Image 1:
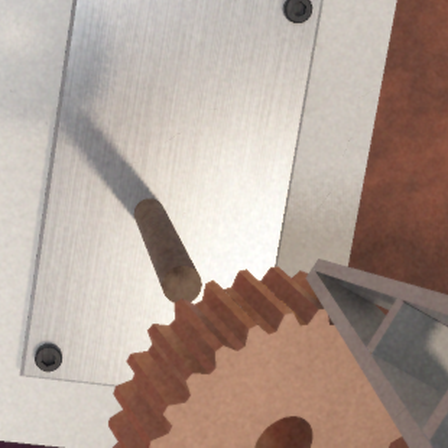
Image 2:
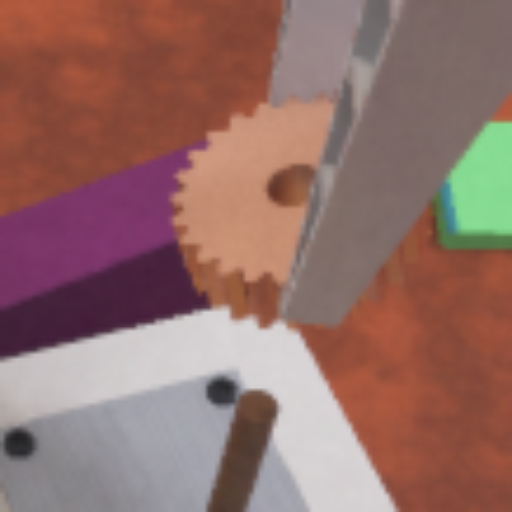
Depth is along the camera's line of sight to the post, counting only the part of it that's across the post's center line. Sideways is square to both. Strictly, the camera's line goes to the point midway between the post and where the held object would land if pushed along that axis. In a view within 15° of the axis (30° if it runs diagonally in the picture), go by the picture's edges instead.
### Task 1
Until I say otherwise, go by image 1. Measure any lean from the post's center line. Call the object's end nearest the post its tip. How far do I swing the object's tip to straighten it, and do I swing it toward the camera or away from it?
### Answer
17°, away from the camera

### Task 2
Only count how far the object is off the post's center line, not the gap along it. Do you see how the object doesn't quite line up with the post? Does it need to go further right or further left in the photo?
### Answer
It needs to go further left.

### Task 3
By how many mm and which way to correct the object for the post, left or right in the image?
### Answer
0.9 mm left

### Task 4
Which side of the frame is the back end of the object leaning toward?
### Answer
Right

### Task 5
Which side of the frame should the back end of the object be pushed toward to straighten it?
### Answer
Left

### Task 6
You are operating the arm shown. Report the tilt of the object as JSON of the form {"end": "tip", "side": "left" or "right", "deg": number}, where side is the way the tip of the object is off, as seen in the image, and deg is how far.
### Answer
{"end": "tip", "side": "left", "deg": 11}
